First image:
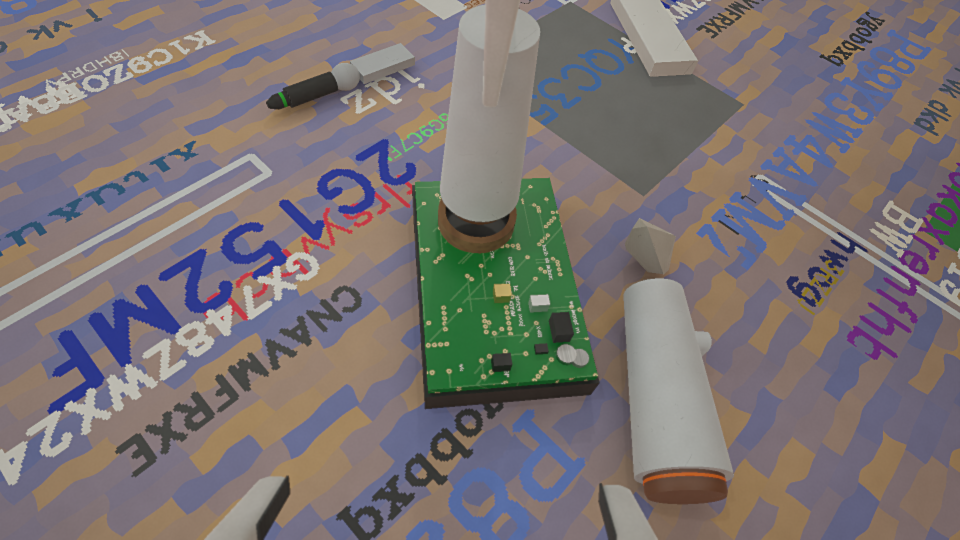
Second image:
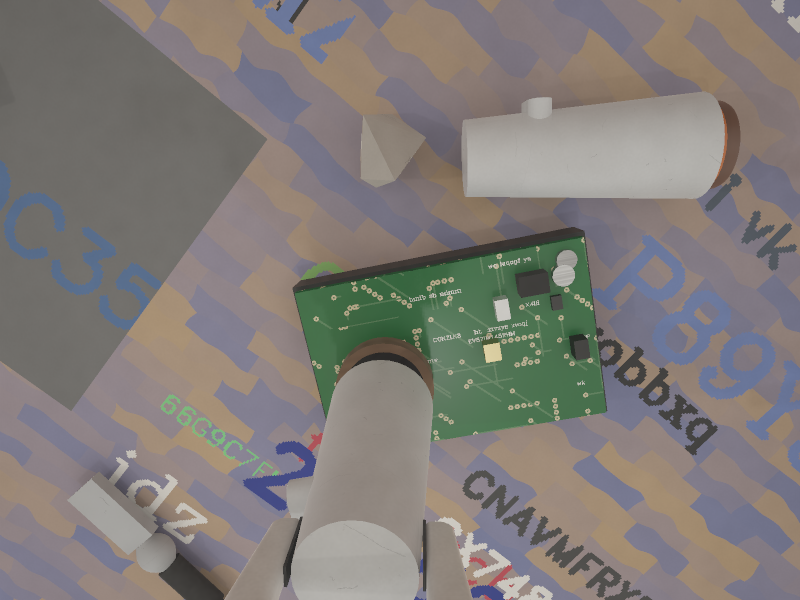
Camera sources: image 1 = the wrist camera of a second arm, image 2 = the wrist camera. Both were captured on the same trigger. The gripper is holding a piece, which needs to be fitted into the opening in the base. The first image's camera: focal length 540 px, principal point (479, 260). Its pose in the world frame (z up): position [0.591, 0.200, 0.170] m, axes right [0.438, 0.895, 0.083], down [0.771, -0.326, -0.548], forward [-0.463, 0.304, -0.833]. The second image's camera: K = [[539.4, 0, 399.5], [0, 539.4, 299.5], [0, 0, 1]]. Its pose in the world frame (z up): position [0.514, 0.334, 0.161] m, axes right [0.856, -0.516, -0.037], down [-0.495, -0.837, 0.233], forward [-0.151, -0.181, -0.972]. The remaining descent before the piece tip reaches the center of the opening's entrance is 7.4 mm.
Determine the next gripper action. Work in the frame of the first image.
It's lined up and straight, so guide it straight in.
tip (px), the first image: (478, 200)
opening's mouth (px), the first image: (477, 211)
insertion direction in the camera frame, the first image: [-0.08, 0.55, 0.83]
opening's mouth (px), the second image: (384, 390)
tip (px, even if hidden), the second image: (383, 400)
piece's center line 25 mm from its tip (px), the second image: (377, 436)
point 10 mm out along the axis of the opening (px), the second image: (382, 402)
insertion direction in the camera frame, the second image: [0.04, -0.23, 0.97]
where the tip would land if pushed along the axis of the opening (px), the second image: (384, 391)
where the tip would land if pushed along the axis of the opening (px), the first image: (477, 211)

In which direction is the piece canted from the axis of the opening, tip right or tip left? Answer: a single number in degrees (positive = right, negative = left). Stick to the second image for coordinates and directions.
0.0
